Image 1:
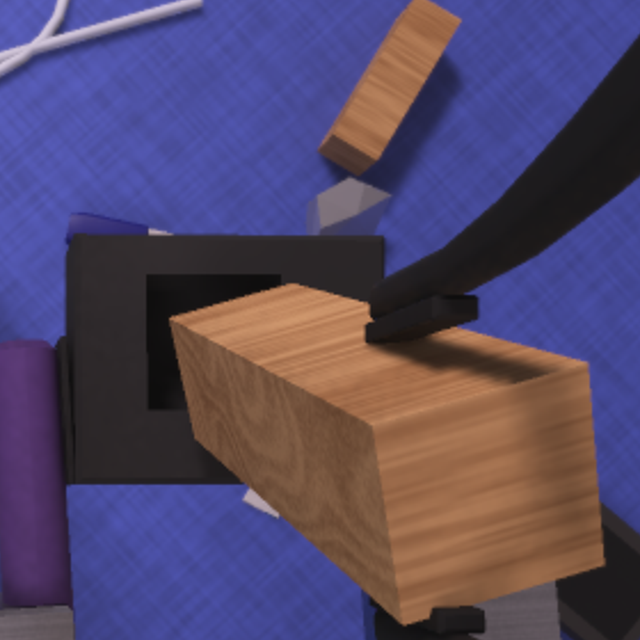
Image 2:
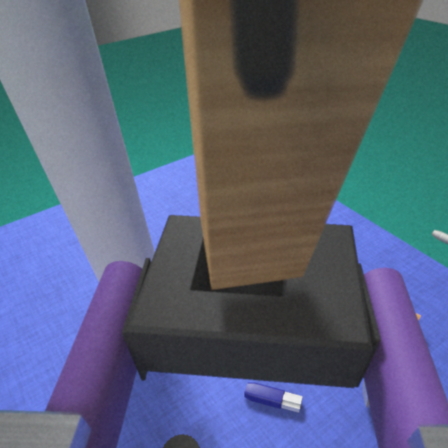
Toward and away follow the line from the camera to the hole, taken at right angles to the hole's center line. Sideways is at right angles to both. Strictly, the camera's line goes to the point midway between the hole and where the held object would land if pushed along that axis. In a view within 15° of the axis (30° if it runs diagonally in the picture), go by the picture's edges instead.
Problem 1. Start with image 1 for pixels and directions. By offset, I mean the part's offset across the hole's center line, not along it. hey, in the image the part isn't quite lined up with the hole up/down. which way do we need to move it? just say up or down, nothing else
up
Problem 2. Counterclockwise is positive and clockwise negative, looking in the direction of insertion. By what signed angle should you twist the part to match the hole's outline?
-15.9°
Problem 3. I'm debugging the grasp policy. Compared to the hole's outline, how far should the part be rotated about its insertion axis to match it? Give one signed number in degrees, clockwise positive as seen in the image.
15.9°
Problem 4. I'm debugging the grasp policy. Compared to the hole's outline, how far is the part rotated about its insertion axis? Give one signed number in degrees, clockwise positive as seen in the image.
-15.9°
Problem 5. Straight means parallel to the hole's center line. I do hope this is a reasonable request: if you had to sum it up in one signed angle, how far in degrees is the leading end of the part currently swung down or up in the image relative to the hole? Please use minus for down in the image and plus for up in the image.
+17.5°
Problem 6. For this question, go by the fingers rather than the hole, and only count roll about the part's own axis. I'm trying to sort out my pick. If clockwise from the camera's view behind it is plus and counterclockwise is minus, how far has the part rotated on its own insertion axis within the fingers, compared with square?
-16.6°
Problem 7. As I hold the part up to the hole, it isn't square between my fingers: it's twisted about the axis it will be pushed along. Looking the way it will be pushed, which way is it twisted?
Counterclockwise
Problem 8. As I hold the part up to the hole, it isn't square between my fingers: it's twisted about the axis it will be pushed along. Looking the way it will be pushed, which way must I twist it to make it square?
Clockwise
